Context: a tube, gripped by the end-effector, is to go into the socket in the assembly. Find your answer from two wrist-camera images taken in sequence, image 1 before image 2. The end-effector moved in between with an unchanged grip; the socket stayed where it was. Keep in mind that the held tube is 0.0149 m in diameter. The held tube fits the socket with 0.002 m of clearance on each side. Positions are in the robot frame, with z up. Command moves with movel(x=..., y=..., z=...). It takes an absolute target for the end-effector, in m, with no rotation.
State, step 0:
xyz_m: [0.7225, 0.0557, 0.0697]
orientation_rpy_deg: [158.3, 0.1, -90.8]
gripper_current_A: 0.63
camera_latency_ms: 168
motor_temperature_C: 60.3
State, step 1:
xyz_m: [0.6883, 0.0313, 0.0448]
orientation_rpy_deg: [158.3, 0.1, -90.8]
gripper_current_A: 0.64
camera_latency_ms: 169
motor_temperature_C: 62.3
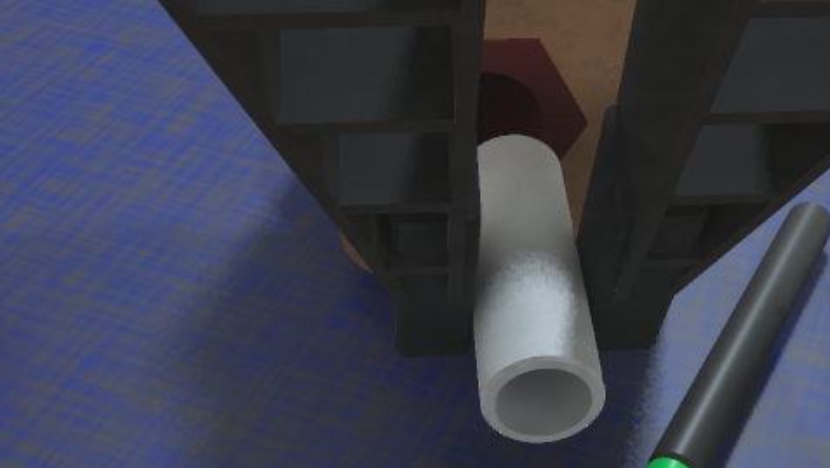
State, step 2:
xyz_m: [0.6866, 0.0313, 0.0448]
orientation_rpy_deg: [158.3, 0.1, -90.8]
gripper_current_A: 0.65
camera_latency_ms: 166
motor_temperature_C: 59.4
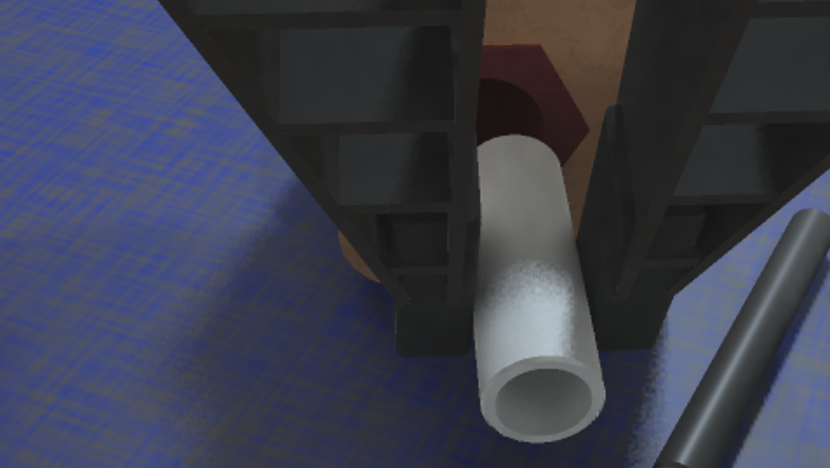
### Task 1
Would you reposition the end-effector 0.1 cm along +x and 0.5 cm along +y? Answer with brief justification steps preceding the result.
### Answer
Now at [0.6866, 0.0313, 0.0448]
Move by [0.0010, 0.0050, 0.0000]
x: 0.6866 + 0.0010 = 0.6876
y: 0.0313 + 0.0050 = 0.0363
z: 0.0448 + 0.0000 = 0.0448
Final answer: movel(x=0.6876, y=0.0363, z=0.0448)
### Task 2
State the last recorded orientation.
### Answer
[158.3, 0.1, -90.8]
